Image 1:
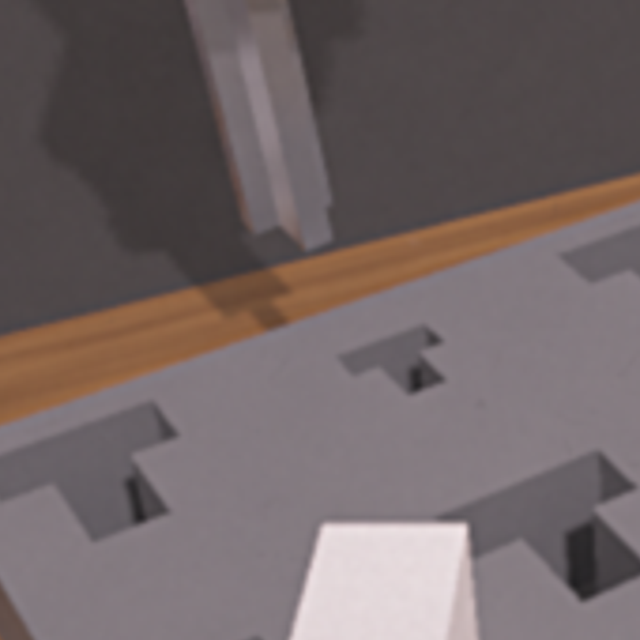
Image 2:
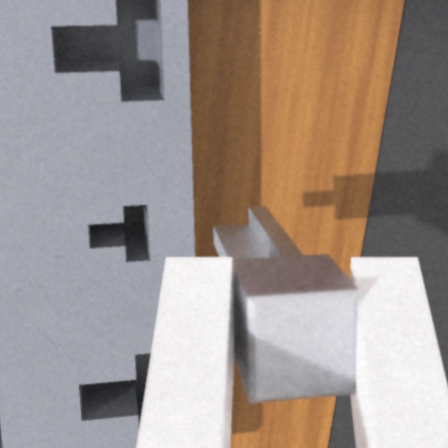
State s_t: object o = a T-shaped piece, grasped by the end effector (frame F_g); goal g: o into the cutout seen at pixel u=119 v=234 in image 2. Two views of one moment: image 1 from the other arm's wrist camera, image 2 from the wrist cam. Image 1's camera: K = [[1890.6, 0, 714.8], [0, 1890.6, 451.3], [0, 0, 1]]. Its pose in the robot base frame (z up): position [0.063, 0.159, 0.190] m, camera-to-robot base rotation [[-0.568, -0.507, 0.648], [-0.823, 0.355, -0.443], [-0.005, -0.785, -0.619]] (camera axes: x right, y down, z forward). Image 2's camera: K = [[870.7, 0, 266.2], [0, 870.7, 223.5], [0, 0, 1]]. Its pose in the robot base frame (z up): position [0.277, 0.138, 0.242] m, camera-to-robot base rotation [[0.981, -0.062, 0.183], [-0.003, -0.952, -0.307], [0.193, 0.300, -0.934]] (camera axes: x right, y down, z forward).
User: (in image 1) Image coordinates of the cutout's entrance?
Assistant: (403, 363)

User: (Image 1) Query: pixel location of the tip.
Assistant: (300, 226)

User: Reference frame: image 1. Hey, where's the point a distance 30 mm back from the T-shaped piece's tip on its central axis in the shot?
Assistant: (260, 57)

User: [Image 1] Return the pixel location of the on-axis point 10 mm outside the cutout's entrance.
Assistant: (396, 308)

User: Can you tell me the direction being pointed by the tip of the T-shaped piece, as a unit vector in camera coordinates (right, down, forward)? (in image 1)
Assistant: [0.05, 0.74, 0.67]

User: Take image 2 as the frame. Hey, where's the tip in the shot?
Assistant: (240, 233)

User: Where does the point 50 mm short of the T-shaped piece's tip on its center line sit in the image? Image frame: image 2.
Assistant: (274, 294)

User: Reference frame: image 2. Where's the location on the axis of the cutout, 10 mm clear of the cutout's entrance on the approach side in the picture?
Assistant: (120, 247)

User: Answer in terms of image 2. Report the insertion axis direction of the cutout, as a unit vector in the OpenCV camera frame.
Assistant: [-0.19, -0.30, 0.93]

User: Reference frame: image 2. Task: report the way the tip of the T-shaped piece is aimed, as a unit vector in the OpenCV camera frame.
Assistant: [-0.17, -0.23, 0.96]

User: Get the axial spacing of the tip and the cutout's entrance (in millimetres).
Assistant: 9.5 mm

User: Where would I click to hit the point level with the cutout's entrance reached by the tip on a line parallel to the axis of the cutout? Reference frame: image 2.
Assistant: (234, 222)

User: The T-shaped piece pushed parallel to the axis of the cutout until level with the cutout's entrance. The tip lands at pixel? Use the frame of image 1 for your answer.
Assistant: (308, 277)

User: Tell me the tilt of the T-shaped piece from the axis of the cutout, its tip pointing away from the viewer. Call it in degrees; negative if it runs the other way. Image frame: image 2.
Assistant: 4

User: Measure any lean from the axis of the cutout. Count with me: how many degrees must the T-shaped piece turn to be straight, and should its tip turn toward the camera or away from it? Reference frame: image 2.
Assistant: 4 degrees, toward the camera.

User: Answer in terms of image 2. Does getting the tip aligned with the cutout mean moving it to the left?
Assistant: yes

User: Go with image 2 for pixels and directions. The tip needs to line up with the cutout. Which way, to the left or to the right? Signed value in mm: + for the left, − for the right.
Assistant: 29.4

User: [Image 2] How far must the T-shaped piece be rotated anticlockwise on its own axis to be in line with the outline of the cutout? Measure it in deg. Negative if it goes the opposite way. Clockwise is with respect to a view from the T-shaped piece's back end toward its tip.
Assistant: 0

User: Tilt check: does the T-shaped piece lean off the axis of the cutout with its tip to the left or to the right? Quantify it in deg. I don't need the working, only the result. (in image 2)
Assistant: 0 degrees

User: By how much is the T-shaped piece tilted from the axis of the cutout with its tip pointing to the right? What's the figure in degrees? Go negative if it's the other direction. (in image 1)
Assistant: 3

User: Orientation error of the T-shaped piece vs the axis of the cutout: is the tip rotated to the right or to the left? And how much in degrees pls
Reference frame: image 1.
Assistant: right, 3 degrees
